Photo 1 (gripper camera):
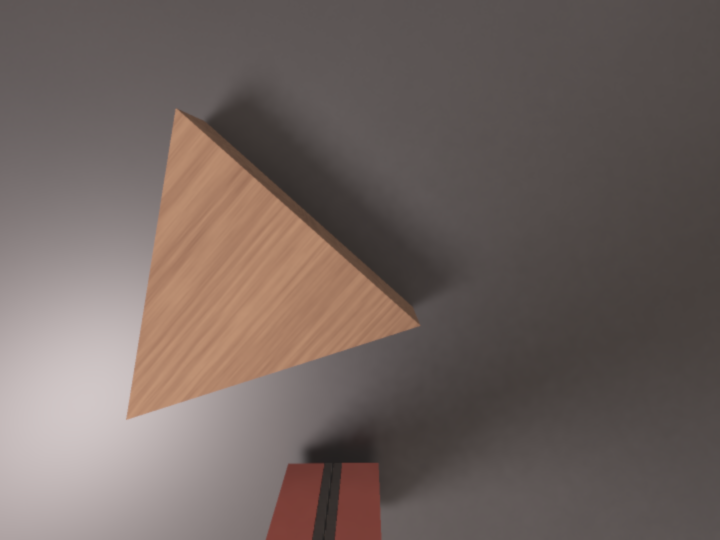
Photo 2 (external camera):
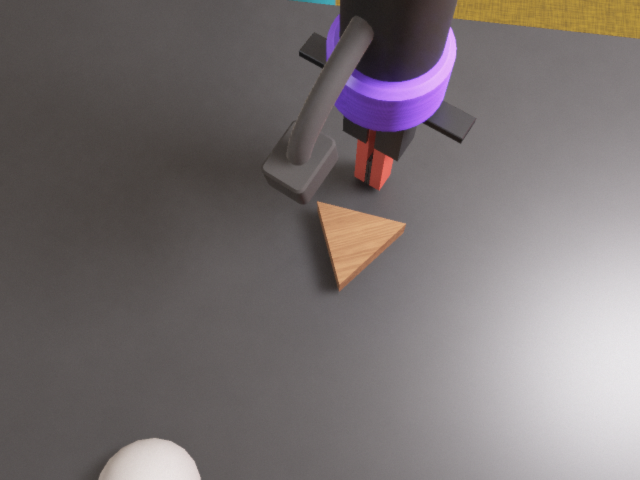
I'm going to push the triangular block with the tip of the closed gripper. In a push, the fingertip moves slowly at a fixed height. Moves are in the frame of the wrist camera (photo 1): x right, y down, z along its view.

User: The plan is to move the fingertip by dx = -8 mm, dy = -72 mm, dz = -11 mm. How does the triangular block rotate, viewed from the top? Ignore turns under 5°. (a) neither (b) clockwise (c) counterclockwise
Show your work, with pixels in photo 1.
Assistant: The push goes from (334, 492) to (300, 209).
In photo 1, it goes mostly up.
The center of mass is at (250, 282). Projected to the push's height, it's at (254, 278).
The push's line passes right of the center of mass.
Pushing up, right of the center of mass, turns it counterclockwise.
Answer: c
